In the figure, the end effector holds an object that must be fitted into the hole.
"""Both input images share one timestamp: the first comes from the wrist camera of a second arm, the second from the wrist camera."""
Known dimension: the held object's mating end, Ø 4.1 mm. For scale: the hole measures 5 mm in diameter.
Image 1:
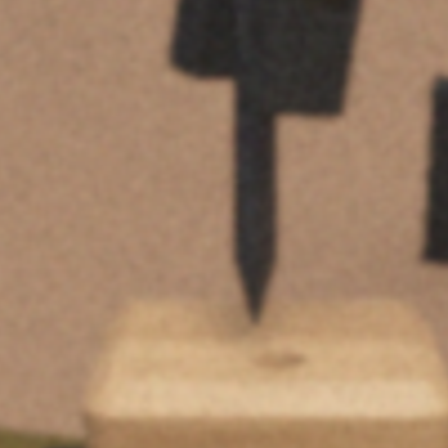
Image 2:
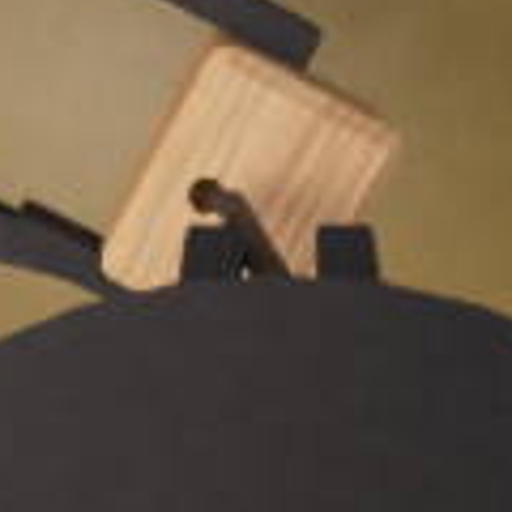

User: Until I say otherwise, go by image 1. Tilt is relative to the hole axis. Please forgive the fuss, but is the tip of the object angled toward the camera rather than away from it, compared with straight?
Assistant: Yes

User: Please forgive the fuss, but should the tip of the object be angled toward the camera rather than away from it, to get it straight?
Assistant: No

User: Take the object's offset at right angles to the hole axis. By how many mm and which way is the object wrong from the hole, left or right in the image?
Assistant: 2.3 mm left

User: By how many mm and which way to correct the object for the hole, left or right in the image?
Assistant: 2.3 mm right
